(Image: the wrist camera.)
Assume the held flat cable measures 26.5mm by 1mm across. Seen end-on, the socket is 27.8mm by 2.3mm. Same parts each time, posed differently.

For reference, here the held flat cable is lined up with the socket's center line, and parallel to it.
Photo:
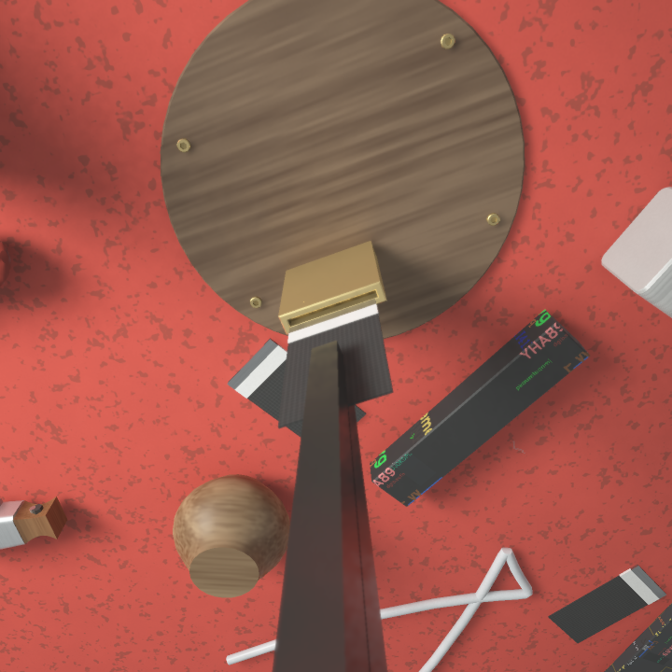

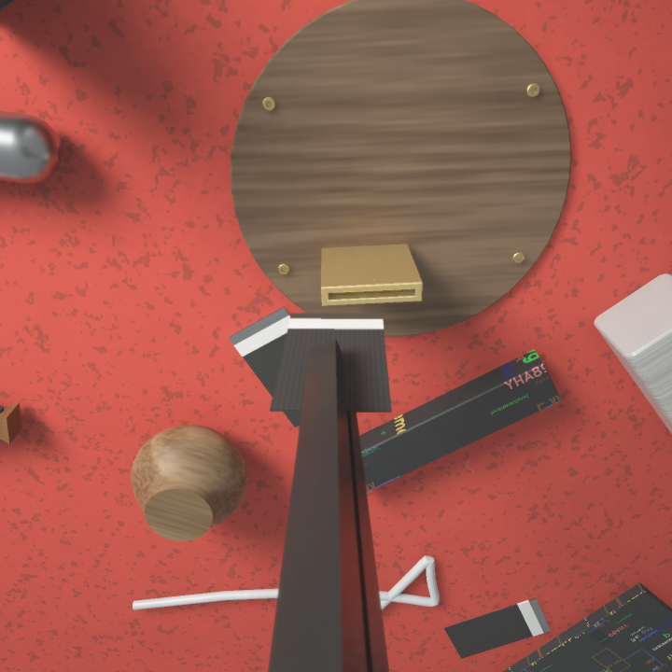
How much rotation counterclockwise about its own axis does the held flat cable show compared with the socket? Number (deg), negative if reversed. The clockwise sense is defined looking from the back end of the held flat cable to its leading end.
-2
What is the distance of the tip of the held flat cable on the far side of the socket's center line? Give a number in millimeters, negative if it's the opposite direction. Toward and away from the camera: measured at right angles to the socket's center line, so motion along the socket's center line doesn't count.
-2.2
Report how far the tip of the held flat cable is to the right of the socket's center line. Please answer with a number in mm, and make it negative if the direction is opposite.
-11.3
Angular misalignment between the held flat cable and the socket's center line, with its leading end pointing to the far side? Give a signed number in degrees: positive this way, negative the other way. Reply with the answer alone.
0
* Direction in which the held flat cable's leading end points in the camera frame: [0.03, -0.44, 0.90]

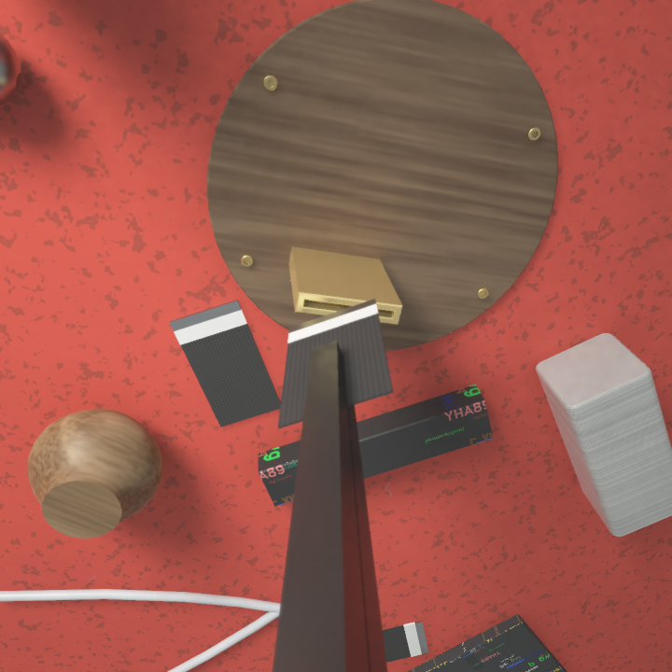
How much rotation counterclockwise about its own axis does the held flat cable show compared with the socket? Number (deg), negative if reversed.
+31
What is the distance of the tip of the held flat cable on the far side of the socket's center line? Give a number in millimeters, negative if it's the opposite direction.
-2.5
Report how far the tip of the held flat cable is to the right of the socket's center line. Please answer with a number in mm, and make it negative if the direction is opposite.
-5.2
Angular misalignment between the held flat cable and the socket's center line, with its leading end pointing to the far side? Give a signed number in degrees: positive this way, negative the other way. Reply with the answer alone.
+3
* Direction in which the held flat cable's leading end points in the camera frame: [-0.02, -0.44, 0.90]
